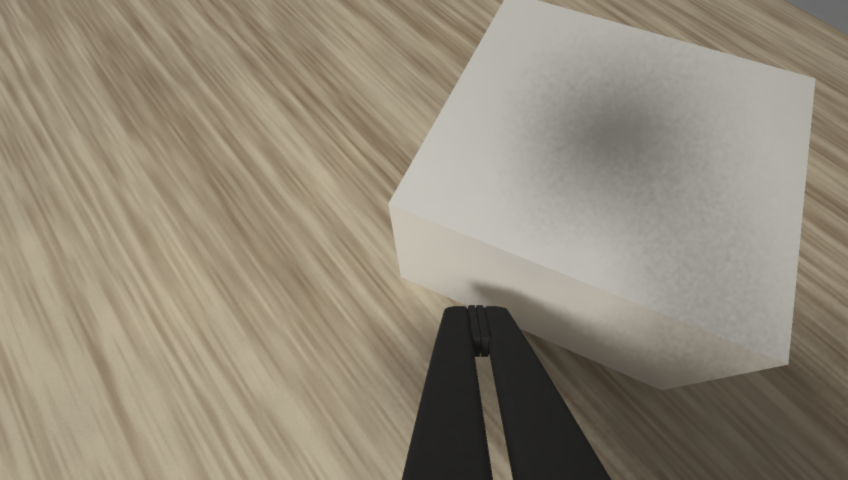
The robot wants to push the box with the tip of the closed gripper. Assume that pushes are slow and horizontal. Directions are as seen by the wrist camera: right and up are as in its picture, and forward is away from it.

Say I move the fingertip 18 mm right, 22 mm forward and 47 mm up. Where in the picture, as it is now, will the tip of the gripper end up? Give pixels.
[518, 167]

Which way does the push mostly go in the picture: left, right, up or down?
up

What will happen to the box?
It slides, and turns clockwise by about 15° (seen from above).

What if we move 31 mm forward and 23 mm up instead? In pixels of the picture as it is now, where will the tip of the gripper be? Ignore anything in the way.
[465, 235]

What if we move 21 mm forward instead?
[467, 302]

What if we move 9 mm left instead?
[443, 313]

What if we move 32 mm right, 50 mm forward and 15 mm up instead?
[536, 256]
